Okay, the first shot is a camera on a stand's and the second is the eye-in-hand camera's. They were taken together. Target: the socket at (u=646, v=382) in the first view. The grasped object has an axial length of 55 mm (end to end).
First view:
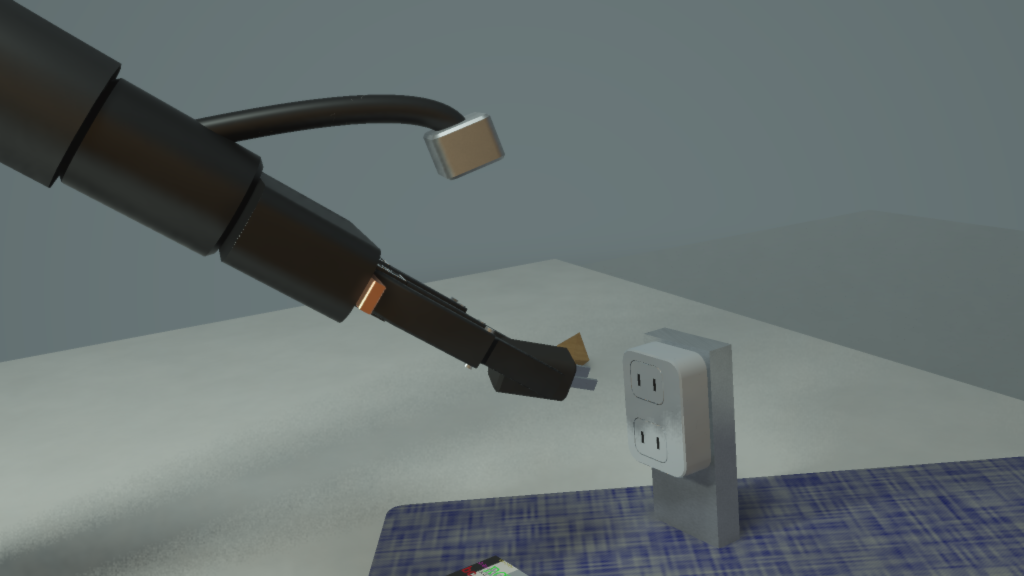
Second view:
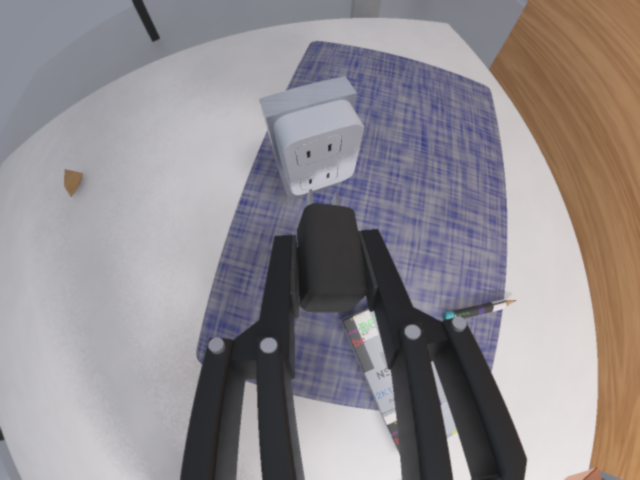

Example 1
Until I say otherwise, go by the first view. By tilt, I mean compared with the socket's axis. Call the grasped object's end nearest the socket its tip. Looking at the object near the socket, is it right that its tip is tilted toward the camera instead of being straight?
Yes
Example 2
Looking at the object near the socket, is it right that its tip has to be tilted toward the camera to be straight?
No
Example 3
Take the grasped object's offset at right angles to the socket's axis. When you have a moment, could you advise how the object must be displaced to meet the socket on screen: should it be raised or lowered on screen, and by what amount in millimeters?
Lowered, 11 mm
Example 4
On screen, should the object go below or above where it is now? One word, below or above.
below
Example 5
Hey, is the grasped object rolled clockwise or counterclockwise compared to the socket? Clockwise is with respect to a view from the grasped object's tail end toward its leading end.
Clockwise
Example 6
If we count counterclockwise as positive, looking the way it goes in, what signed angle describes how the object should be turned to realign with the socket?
19°
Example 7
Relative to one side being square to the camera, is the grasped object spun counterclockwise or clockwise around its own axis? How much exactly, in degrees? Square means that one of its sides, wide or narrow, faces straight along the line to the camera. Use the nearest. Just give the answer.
Clockwise, 29°
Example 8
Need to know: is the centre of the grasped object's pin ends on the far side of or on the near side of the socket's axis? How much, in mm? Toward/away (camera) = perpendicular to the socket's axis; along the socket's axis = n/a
Far side, 6 mm
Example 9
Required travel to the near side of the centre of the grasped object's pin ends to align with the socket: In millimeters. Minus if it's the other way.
6
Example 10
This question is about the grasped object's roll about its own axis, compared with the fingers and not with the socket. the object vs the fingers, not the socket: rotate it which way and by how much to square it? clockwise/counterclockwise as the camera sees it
counterclockwise, 16°
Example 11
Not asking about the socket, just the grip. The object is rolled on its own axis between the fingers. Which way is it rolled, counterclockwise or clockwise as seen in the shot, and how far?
Clockwise, 16°
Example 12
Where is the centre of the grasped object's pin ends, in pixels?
[592, 378]
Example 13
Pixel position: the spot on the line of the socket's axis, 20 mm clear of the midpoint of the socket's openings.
[618, 391]
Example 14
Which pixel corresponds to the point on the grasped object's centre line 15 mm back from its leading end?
[566, 374]
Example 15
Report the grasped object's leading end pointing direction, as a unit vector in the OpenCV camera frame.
[0.93, 0.17, 0.33]
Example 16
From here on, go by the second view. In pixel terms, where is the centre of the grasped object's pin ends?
[322, 194]
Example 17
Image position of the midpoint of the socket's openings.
[319, 150]
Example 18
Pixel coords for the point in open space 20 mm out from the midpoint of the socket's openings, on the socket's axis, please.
[332, 180]
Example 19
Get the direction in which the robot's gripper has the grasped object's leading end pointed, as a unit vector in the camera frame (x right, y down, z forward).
[-0.08, -0.82, 0.57]
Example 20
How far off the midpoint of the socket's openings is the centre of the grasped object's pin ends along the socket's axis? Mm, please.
29 mm
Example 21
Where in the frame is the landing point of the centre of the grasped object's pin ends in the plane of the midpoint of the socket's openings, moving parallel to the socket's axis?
[302, 148]
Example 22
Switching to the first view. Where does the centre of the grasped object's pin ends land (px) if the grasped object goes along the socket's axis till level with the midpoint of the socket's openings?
[634, 365]
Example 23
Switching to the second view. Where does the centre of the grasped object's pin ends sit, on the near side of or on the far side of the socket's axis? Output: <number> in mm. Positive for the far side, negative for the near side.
-9
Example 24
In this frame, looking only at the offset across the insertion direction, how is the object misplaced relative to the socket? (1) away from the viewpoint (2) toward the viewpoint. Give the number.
2
